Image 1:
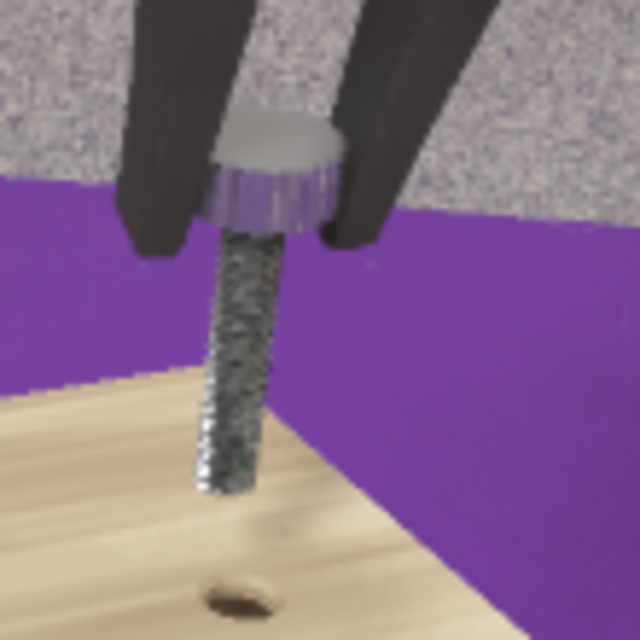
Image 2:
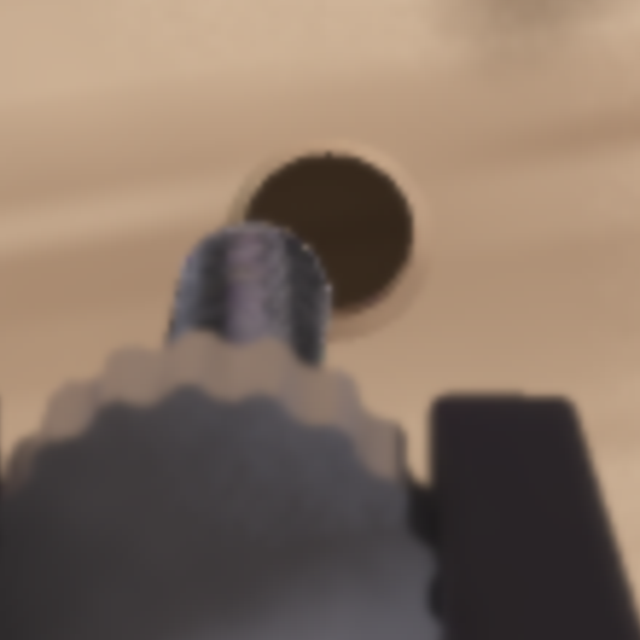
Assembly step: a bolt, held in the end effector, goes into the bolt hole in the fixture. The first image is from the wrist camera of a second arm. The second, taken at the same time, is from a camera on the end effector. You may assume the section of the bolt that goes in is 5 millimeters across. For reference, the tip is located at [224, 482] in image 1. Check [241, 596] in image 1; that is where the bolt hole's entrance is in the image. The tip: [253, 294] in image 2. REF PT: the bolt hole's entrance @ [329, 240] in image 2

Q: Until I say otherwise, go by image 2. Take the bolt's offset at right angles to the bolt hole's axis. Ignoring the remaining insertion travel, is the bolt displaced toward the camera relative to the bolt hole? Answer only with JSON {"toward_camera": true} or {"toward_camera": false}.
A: {"toward_camera": true}
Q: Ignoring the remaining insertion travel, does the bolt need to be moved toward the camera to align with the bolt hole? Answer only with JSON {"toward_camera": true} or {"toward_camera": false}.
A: {"toward_camera": false}
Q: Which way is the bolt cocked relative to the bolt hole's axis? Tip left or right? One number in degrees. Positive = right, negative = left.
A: 3
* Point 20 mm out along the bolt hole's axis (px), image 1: [280, 373]
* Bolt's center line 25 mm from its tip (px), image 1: [258, 184]
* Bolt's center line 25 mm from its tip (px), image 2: [212, 561]
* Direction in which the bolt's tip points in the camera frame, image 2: [0.13, -0.18, 0.98]
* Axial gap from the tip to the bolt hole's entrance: 10.1 mm
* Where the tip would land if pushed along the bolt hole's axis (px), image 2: [251, 210]
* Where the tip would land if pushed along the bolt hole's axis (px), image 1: [206, 592]
